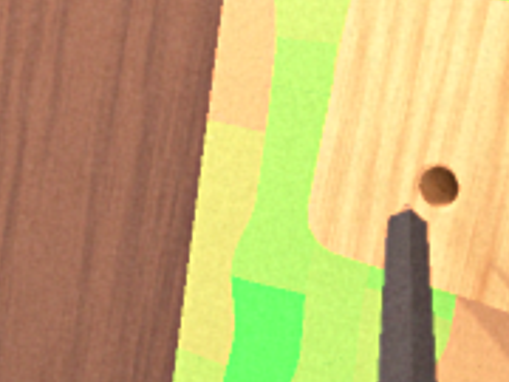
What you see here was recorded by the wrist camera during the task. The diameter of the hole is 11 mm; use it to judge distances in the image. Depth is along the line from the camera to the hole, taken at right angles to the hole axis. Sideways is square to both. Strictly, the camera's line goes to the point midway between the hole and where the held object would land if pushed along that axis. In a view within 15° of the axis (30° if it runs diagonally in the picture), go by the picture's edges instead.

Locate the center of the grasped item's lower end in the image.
[406, 205]
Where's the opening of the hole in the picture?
[437, 187]
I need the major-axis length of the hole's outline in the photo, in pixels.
42
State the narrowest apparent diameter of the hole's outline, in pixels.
39
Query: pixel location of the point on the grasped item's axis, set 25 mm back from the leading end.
[406, 249]
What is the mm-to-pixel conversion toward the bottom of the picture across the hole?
3.9
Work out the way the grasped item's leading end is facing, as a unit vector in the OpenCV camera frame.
[0.00, -0.27, 0.96]
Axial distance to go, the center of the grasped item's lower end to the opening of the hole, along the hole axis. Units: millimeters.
14 mm
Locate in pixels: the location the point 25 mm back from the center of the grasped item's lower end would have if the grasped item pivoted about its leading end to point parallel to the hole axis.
[367, 226]
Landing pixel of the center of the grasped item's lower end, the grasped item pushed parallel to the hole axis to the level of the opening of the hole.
[424, 195]
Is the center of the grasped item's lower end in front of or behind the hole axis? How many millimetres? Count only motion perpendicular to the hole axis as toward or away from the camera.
4 mm behind
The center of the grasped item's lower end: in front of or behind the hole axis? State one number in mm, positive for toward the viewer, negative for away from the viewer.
-4
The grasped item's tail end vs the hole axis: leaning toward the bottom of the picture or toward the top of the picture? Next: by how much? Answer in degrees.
19° down
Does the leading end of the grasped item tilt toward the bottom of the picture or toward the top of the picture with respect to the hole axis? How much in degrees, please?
19° up
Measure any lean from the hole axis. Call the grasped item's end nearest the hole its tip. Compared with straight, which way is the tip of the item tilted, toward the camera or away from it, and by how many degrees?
Away from the camera, 12°
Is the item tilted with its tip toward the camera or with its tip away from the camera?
It's tilted 12° with its tip away from the camera.
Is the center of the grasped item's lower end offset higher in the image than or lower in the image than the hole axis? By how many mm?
0 mm
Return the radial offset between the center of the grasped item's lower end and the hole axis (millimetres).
4
